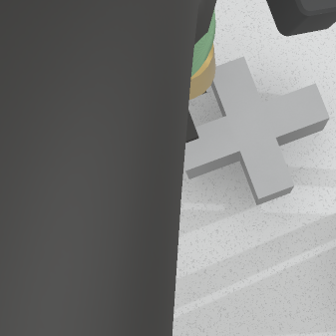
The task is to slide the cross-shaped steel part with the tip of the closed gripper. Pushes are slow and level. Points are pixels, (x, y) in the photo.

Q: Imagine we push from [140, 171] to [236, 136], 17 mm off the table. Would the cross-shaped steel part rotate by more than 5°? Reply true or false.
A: false
